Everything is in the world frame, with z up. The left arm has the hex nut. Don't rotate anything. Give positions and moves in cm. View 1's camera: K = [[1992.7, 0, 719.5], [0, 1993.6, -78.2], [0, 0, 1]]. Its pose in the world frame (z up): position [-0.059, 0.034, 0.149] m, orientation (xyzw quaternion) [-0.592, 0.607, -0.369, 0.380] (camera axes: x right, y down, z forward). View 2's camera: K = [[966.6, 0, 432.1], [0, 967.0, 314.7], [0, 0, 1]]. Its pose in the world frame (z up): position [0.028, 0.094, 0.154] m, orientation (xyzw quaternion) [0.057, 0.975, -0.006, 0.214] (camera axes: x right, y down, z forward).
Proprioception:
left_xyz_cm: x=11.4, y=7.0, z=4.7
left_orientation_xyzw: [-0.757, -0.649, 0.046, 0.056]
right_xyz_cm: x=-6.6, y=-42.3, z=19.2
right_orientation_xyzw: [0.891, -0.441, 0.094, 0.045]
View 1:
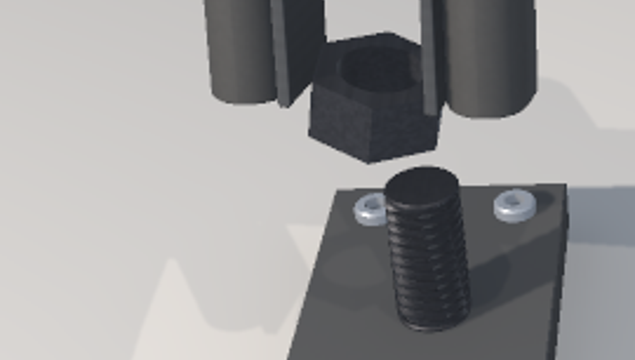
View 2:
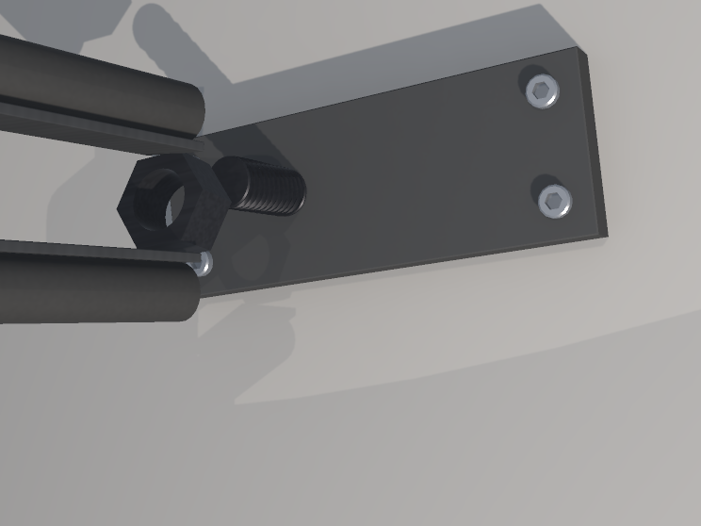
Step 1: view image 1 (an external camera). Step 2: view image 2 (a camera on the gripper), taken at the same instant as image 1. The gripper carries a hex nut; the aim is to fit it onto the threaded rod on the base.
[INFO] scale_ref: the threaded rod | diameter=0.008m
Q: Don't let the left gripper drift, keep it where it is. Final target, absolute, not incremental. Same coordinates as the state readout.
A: x=11.4, y=7.0, z=4.7

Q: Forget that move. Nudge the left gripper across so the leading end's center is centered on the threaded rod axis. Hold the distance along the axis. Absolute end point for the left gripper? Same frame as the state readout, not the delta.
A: x=11.1, y=6.6, z=4.7
